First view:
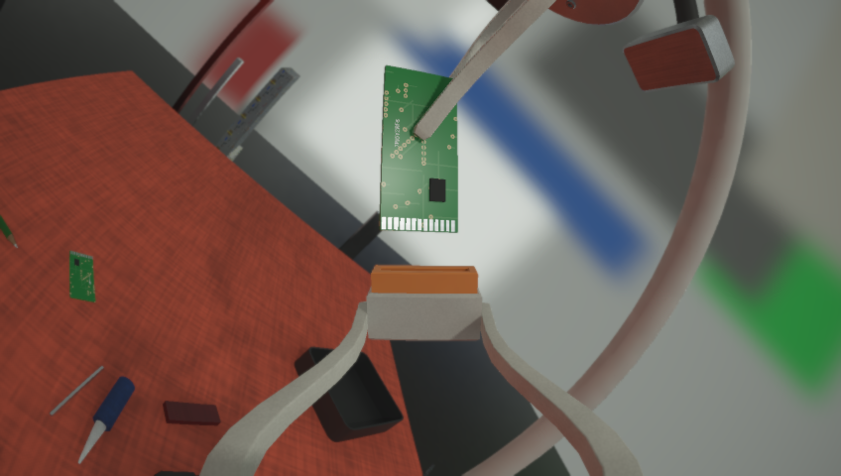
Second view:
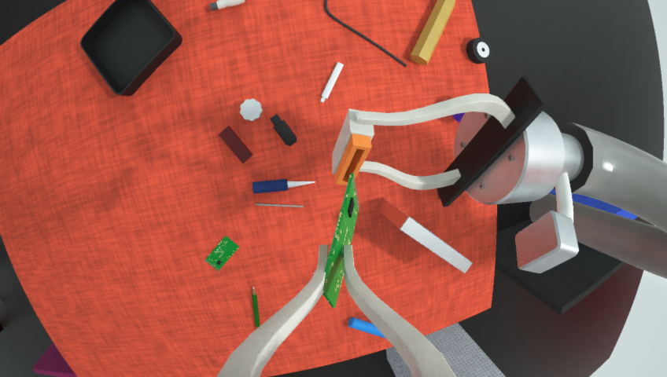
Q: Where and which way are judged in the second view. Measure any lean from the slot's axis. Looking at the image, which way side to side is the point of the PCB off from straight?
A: Right
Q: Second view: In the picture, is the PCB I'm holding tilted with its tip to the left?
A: No
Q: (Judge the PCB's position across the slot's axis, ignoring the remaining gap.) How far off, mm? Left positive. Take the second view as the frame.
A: -1.1 mm
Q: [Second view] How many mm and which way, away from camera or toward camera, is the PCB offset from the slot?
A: 2.0 mm away from the camera.
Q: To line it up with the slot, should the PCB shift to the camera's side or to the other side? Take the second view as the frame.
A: the camera's side
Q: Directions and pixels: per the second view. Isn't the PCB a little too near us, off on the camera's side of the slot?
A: No
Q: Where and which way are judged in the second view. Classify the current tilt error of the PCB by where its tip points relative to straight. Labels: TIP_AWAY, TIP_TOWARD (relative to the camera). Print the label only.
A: TIP_AWAY
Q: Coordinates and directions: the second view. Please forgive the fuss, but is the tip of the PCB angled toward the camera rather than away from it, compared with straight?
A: No
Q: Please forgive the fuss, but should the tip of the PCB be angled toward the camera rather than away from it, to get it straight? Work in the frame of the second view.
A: Yes
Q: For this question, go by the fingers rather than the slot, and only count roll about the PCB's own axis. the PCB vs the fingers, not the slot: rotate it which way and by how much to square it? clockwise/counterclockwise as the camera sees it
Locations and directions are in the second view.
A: clockwise, 9°
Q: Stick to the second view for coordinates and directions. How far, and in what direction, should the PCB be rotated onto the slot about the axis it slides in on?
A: 24 degrees clockwise
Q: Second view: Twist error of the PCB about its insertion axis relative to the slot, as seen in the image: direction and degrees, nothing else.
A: counterclockwise 24°
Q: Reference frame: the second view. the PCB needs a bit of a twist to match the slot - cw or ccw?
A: cw
